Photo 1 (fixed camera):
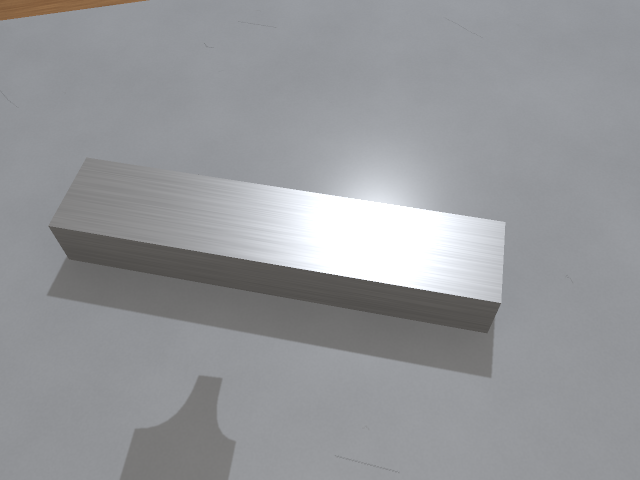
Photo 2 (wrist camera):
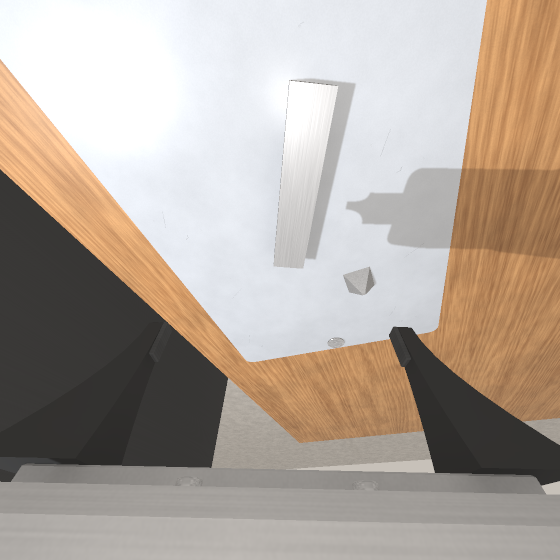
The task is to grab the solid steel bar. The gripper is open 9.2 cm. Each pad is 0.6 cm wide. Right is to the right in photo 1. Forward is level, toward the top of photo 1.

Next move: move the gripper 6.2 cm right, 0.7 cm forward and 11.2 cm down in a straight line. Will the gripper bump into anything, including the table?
No.
